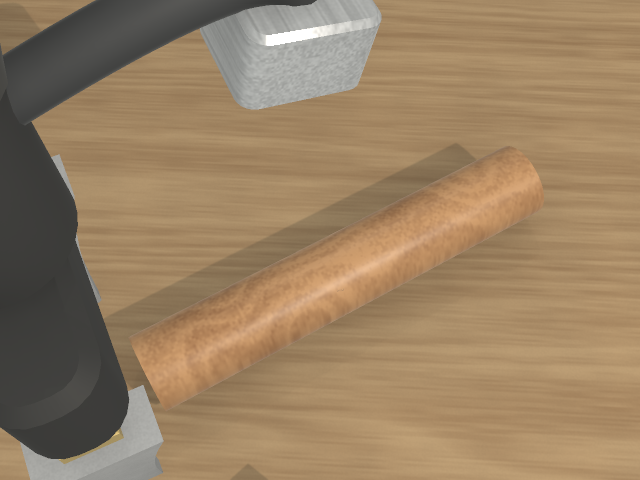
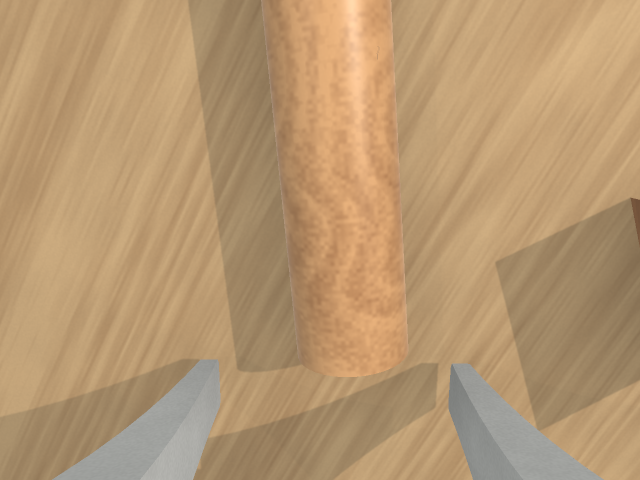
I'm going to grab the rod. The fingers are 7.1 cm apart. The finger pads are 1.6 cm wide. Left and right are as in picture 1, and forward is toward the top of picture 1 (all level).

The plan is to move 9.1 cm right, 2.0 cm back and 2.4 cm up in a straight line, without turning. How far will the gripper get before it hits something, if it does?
About 4.0 cm
